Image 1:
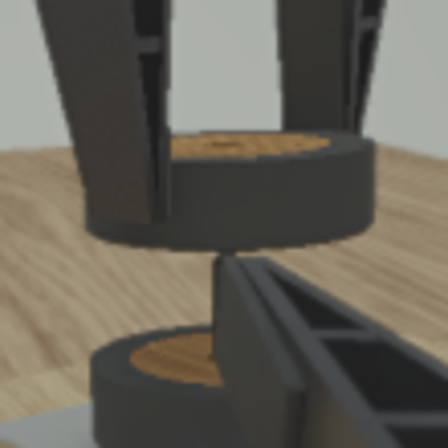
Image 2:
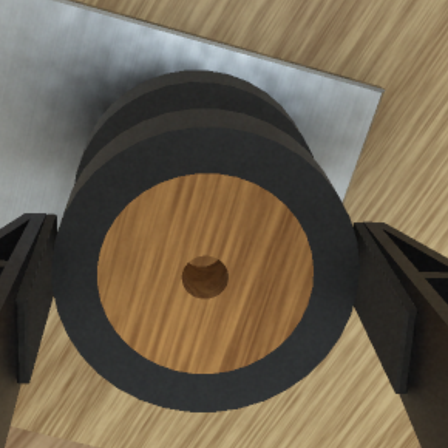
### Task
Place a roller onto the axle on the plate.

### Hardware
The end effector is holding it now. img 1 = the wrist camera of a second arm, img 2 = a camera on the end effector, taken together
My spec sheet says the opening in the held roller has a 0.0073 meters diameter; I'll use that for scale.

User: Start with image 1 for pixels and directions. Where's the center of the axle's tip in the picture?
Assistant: (227, 253)

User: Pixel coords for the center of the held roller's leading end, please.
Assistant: (227, 226)

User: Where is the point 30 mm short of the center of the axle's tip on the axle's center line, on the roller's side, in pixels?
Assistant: (224, 75)

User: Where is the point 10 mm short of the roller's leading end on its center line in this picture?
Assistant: (226, 167)

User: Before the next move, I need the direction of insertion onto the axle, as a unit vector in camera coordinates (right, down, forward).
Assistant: [0.05, 0.98, 0.20]

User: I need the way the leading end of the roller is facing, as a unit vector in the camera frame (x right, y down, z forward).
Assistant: [0.05, 0.98, 0.20]

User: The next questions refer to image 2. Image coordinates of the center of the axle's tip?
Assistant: (200, 237)

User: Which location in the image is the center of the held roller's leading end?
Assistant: (201, 246)

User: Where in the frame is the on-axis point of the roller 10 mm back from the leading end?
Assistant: (204, 268)

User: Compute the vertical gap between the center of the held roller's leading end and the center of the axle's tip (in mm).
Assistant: 4.7 mm

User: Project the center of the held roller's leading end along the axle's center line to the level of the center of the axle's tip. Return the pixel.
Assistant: (200, 237)

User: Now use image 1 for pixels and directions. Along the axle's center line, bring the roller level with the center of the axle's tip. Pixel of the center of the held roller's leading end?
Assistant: (227, 253)

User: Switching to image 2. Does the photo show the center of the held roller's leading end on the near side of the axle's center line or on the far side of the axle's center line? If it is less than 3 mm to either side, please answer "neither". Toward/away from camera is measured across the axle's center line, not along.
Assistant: neither
